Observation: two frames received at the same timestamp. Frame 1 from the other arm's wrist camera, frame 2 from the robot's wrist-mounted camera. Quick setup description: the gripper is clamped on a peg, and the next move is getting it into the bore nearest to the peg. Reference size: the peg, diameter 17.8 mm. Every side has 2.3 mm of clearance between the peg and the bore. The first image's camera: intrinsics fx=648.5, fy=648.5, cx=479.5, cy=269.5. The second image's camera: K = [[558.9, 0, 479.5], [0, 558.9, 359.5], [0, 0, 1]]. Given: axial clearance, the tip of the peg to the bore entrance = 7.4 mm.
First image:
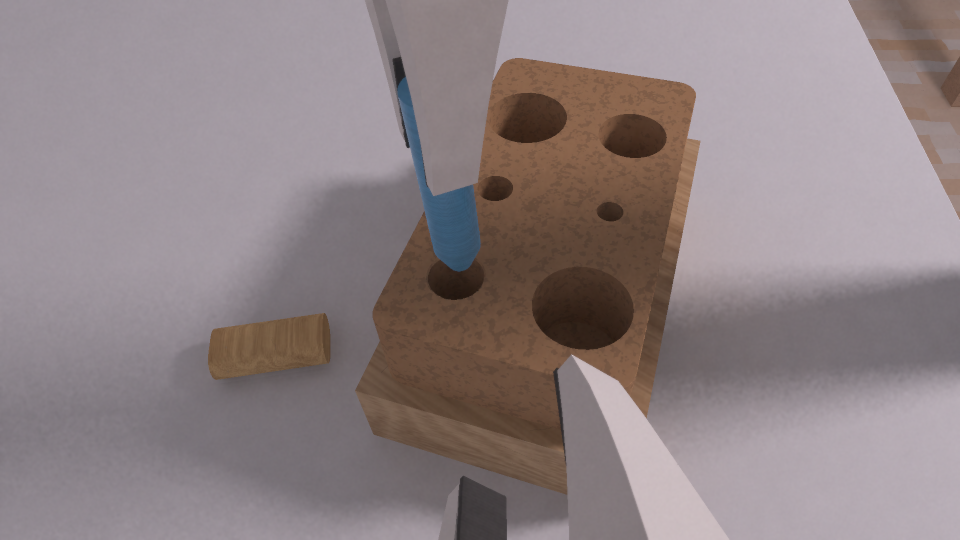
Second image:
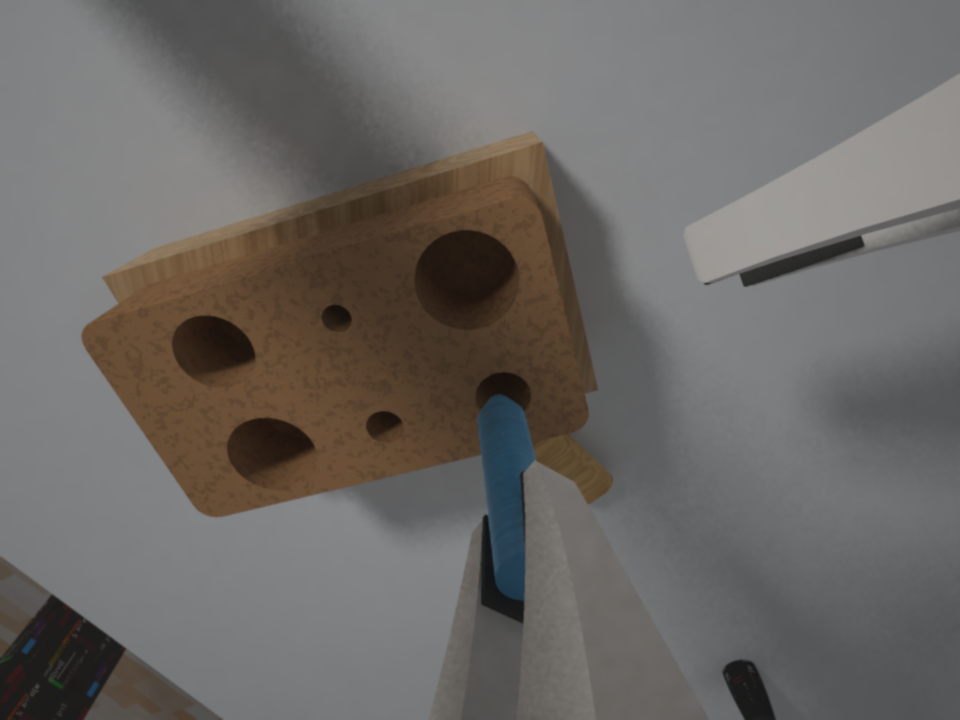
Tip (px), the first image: [460, 261]
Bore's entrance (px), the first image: [455, 275]
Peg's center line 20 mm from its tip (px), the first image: [454, 228]
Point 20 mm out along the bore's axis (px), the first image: [451, 242]
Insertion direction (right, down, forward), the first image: [0.05, 0.62, 0.78]
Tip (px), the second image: [498, 404]
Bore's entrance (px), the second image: [503, 397]
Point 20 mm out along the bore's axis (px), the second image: [505, 425]
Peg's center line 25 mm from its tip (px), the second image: [505, 442]
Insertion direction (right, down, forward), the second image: [-0.01, -0.46, 0.89]
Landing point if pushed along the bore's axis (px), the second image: [497, 395]
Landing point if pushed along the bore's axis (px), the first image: [461, 273]
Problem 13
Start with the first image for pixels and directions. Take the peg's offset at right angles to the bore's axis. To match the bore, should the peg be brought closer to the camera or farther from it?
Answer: Closer
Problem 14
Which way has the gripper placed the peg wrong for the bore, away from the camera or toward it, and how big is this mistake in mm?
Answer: Away from the camera, 0.9 mm.
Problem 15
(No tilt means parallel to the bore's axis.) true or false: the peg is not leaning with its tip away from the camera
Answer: false
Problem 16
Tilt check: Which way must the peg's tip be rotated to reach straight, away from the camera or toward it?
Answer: The tip must be rotated 3° toward the camera.
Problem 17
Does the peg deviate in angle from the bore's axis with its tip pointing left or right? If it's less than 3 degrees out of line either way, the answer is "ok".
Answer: ok
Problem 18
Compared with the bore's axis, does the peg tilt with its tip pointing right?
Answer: Yes
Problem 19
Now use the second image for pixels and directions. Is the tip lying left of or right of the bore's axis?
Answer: Left
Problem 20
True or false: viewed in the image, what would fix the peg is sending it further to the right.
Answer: True
